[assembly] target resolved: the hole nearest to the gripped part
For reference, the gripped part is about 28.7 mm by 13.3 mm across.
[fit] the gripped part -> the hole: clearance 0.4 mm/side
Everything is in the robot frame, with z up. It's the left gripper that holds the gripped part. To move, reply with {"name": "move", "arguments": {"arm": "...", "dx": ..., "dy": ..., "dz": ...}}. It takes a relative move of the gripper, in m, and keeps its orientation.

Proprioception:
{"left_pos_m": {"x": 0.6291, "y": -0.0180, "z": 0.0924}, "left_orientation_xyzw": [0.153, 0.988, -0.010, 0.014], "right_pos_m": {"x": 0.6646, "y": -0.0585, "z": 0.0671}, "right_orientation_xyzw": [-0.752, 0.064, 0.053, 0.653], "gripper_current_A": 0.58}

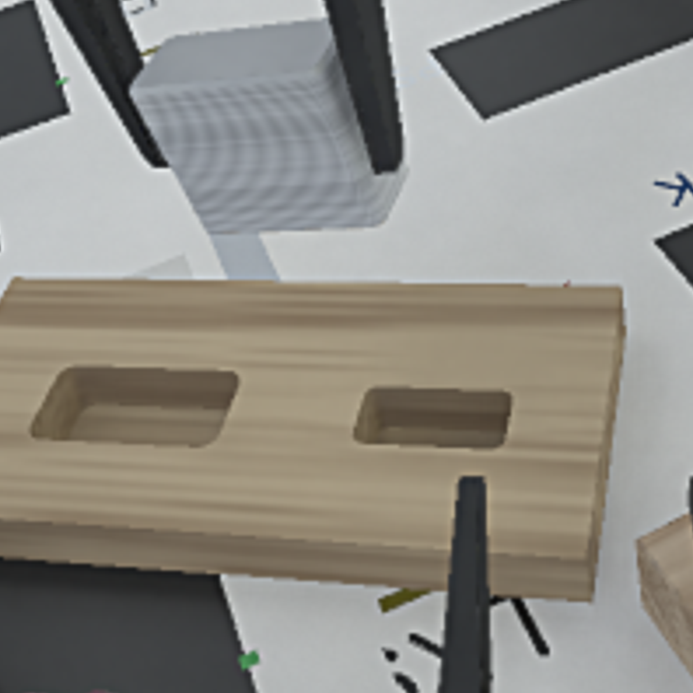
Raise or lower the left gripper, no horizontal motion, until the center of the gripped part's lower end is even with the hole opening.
{"name": "move", "arguments": {"arm": "left", "dx": 0.0000, "dy": 0.0000, "dz": -0.0699}}
